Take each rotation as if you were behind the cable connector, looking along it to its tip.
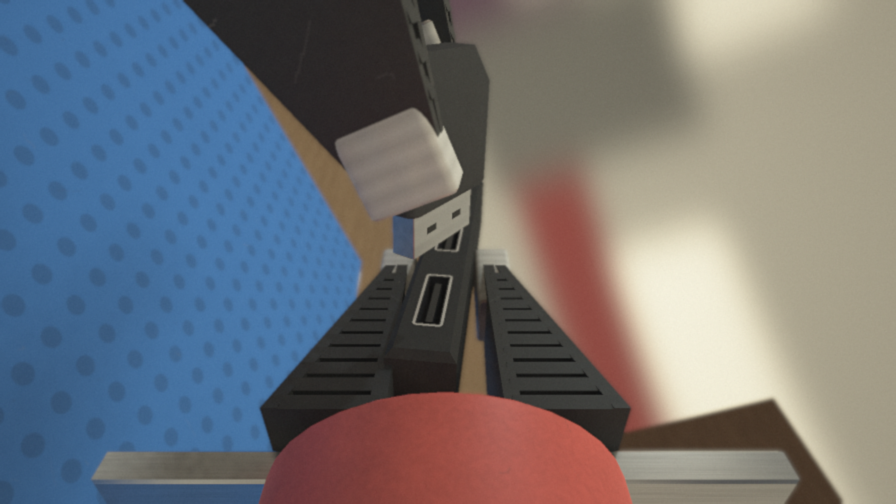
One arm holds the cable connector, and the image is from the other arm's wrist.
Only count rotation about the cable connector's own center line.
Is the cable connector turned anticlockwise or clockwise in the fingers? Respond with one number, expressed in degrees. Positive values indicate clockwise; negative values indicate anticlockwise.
26
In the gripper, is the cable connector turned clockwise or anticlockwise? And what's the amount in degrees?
Clockwise, 26°
